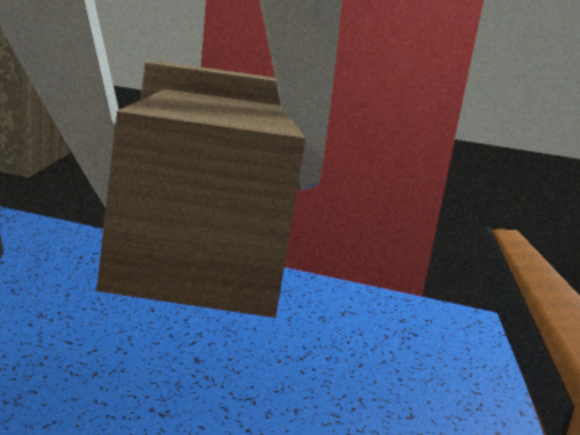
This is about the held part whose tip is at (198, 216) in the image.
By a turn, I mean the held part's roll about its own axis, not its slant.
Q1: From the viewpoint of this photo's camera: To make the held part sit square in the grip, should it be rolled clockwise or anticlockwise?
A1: Anticlockwise

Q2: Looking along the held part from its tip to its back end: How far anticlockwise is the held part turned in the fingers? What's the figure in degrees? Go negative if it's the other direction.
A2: -20

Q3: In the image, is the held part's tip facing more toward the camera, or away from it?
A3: Toward

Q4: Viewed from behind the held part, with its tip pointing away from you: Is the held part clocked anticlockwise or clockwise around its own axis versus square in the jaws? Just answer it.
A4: Anticlockwise

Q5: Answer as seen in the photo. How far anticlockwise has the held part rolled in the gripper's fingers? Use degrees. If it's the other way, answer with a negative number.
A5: -20
